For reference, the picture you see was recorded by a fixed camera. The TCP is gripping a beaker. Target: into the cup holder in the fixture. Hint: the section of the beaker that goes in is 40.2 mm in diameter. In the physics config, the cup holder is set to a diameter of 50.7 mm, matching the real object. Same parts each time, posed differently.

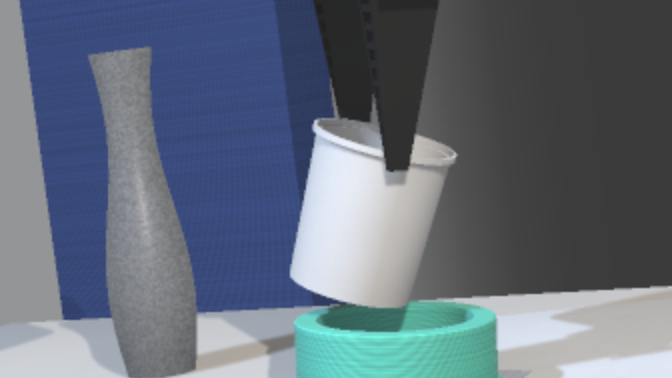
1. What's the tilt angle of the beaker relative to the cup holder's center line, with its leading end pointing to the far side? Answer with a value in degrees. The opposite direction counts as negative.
5

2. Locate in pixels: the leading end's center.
[349, 287]

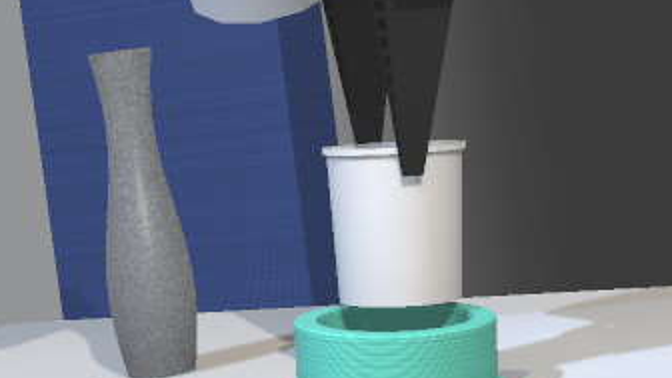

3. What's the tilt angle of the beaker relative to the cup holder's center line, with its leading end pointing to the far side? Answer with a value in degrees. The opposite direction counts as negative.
-3

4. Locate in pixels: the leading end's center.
[400, 299]

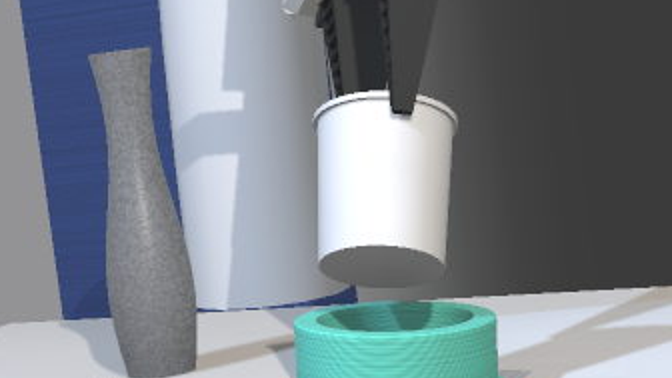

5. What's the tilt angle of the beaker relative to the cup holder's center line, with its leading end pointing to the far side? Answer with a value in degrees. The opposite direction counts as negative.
-29

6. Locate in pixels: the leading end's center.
[381, 267]

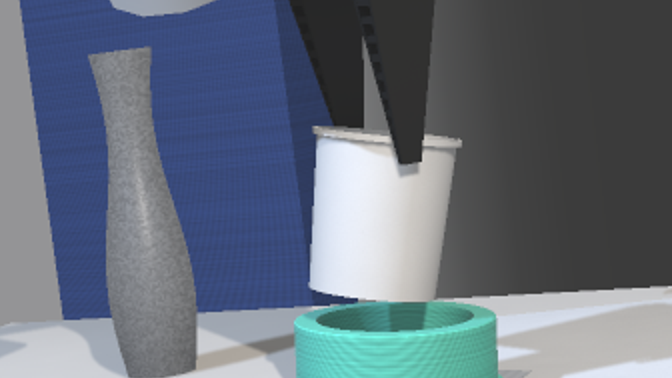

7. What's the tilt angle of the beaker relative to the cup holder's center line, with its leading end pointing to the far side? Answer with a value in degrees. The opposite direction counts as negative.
-3

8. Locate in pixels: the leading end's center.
[371, 292]

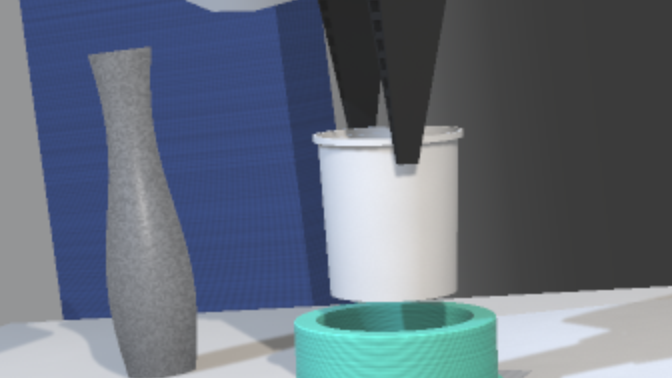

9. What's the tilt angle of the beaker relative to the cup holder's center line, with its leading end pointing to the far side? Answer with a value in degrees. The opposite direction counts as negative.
0

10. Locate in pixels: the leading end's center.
[393, 291]

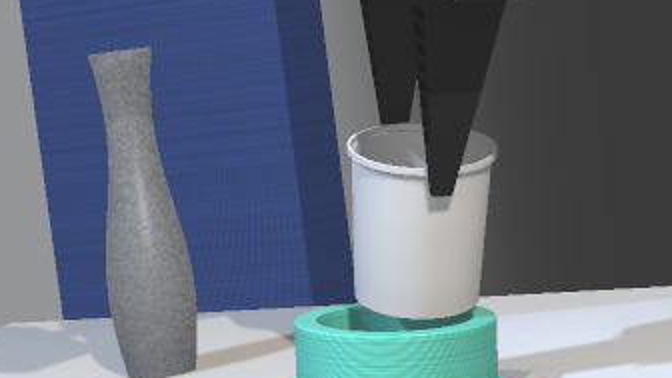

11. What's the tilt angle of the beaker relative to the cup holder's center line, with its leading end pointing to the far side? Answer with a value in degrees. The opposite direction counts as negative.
13

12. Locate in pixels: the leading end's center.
[416, 294]

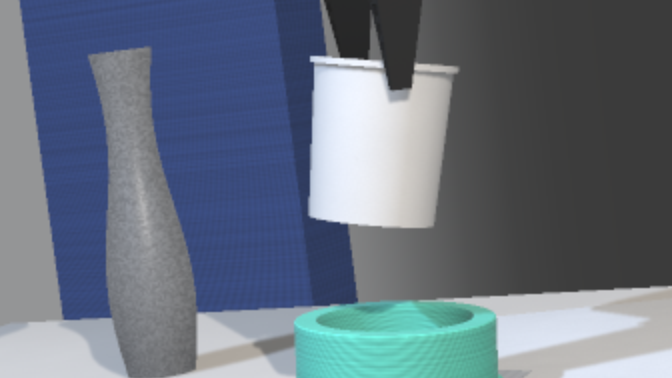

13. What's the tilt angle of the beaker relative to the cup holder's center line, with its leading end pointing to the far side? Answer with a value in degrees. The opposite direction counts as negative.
-2

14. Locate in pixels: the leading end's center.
[371, 220]

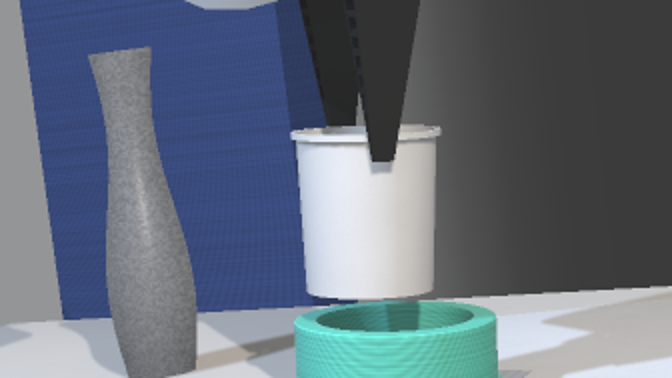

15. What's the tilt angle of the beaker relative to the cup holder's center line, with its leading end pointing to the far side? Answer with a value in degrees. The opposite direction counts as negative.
-1

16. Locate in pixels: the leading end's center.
[370, 289]
